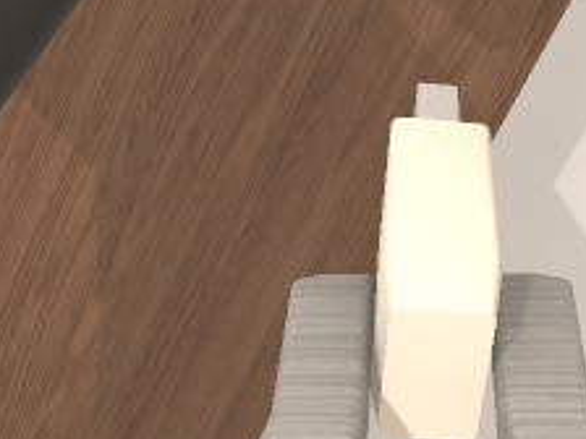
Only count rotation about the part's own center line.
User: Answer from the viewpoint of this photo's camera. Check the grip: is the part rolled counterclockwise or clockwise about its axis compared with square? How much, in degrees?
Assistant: 6.4 deg clockwise
